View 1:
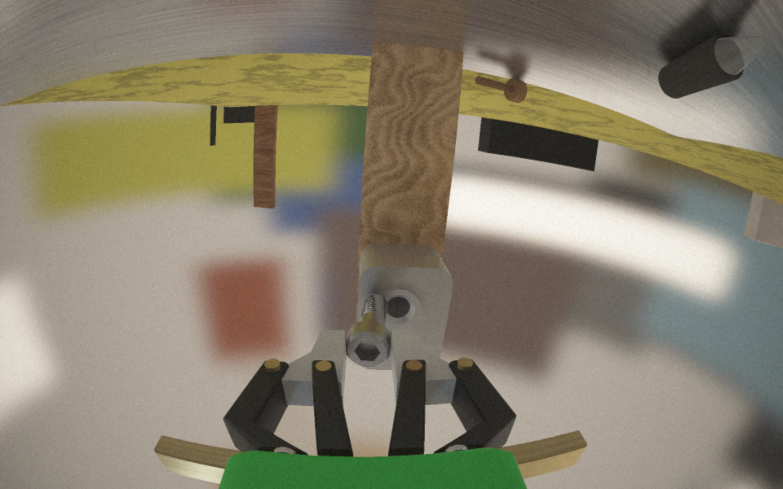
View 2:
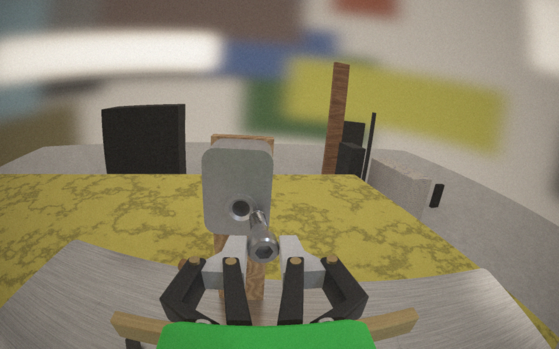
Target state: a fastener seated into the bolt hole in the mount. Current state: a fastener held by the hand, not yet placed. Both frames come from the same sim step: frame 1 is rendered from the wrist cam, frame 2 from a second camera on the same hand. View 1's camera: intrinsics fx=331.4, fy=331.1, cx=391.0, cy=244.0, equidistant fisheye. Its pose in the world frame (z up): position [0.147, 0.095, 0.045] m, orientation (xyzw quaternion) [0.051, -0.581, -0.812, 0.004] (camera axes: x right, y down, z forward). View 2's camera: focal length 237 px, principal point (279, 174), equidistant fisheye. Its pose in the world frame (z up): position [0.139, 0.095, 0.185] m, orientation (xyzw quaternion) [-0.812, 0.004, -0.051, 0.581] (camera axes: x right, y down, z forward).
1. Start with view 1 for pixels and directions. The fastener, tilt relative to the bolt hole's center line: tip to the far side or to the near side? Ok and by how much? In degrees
Far side, 1 degree
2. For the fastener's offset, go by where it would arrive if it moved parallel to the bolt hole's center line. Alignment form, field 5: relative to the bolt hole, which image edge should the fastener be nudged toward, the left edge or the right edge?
Right edge
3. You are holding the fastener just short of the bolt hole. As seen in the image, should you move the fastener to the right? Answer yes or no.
Yes
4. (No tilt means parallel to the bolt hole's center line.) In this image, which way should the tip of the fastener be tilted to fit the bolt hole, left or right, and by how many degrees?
Left, 6 degrees
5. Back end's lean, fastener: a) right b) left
b
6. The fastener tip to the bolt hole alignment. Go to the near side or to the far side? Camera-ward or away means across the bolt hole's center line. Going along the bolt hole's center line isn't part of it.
Far side
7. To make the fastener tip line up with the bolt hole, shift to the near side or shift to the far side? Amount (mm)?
Far side, 5 mm
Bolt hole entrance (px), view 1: (398, 309)
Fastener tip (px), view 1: (376, 303)
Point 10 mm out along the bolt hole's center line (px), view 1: (400, 321)
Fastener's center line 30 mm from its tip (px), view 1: (368, 344)
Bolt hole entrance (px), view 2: (240, 210)
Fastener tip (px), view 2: (257, 217)
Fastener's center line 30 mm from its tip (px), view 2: (263, 246)
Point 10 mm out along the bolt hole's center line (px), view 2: (239, 218)
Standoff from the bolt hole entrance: 1 mm
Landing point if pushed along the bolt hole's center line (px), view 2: (257, 216)
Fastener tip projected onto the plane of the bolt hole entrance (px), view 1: (376, 302)
